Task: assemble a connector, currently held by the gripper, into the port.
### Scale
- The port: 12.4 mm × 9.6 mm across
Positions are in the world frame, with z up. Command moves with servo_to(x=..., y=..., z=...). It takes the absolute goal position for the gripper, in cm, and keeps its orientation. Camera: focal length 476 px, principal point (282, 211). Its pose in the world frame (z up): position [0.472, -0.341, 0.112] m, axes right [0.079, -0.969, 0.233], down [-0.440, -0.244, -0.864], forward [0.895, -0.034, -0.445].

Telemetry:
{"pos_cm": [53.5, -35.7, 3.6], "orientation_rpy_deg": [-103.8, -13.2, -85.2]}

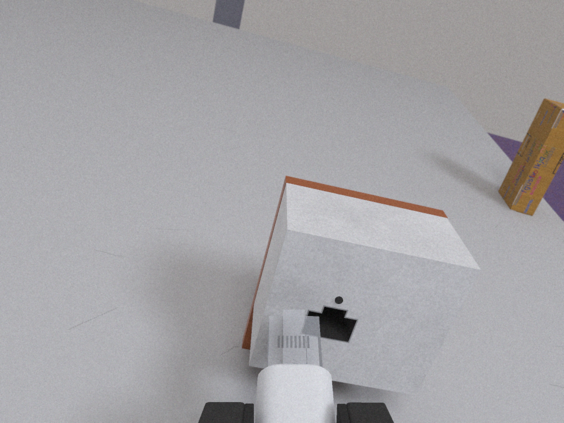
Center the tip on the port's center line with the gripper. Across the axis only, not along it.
servo_to(x=53.6, y=-36.7, z=3.3)
